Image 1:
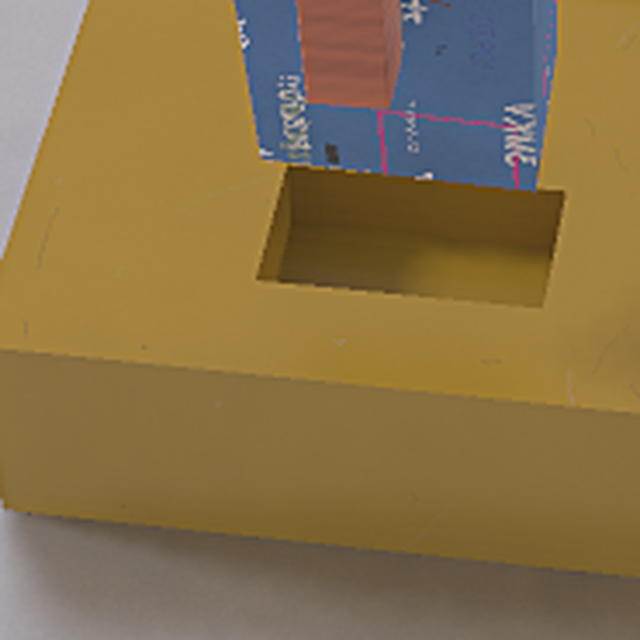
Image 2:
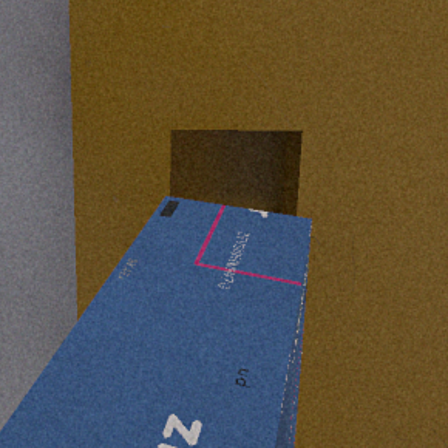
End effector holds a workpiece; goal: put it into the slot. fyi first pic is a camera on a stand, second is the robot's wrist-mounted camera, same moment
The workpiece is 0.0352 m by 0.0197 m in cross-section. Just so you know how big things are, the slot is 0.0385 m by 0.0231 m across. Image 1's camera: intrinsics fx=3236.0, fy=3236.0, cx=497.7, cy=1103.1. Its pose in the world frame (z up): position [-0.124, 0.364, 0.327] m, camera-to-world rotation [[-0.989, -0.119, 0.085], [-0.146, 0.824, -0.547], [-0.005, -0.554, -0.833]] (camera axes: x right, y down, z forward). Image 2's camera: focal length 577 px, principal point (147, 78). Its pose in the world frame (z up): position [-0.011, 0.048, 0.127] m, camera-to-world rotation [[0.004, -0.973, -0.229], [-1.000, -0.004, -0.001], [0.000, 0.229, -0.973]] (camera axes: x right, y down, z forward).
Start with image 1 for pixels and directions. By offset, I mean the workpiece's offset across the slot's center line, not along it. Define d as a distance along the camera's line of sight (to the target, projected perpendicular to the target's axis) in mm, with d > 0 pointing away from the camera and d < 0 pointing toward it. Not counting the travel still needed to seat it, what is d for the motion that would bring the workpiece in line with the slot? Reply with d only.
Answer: 3.5

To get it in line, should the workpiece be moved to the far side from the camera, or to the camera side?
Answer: To the far side from the camera, 3.5 mm.

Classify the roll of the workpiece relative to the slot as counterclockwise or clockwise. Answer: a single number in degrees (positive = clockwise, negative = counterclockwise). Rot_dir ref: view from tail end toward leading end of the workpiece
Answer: 0

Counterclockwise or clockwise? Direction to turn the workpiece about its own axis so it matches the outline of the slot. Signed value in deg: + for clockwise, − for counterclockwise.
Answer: 0

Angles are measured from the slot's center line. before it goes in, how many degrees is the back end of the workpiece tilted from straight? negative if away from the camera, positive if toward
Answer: +20°

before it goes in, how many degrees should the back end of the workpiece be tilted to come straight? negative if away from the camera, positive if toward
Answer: -20°

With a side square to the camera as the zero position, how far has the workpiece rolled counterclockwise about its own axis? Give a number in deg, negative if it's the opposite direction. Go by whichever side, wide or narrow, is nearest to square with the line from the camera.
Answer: -13
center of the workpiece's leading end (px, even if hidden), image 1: (409, 109)
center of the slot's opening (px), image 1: (412, 235)
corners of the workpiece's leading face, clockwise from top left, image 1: (289, 30), (550, 60), (531, 188), (267, 157)
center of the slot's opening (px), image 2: (232, 230)
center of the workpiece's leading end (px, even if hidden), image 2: (232, 316)
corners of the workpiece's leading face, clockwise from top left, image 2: (172, 199), (306, 220), (291, 428), (170, 395)
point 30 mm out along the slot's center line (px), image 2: (265, 340)
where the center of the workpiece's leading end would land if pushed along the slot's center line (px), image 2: (213, 234)
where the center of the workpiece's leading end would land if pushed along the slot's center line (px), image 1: (414, 253)
